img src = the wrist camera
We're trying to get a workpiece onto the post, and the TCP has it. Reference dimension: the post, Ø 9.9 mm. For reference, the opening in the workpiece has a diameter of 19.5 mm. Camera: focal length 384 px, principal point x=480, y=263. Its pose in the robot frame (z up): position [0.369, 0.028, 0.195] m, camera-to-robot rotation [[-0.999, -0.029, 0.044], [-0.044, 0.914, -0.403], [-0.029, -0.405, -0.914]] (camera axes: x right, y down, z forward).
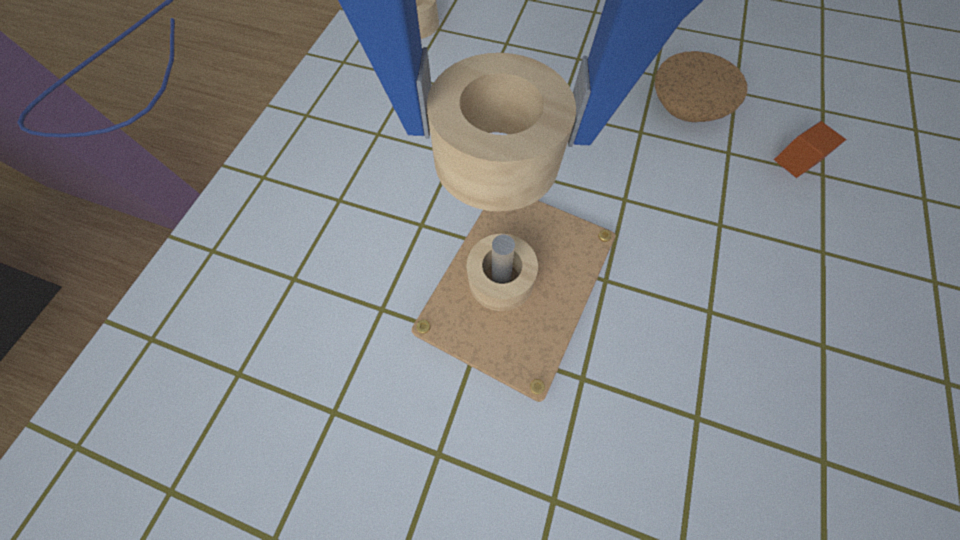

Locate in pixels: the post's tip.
x=503, y=244
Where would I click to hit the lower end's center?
x=496, y=159
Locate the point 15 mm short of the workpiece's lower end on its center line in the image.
x=500, y=117
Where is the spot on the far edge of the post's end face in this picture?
x=503, y=234
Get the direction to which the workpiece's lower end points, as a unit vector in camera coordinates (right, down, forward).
[-0.02, 0.42, 0.91]
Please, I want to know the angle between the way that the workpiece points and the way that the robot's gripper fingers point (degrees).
0°
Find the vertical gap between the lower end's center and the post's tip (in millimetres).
62 mm
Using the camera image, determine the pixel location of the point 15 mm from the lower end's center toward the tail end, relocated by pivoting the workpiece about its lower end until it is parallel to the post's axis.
x=497, y=118
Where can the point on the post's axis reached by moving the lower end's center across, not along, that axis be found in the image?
x=509, y=145
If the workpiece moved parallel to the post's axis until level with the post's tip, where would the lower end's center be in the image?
x=495, y=254
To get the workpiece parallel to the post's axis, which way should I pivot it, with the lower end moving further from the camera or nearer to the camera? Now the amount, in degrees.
further, 1°
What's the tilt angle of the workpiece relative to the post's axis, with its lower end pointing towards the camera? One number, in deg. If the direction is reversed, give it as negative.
1
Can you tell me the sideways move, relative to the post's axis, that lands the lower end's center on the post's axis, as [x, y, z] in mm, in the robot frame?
[-3.4, -5.0, 0.0]
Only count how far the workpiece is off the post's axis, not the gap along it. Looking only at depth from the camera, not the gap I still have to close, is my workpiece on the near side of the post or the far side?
It's on the near side.
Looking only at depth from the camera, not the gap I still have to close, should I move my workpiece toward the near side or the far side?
Toward the far side.
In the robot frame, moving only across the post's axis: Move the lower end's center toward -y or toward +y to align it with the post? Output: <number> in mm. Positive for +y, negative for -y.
-5
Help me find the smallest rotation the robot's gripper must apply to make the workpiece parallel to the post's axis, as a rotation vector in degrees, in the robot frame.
[-1, 3, 0]
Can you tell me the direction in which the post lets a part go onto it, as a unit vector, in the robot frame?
[0.00, 0.00, -1.00]
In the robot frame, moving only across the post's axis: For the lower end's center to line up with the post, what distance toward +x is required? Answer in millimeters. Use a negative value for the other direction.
-3
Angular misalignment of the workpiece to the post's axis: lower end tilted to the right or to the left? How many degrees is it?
left, 3°
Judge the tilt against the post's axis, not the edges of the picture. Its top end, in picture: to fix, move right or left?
left
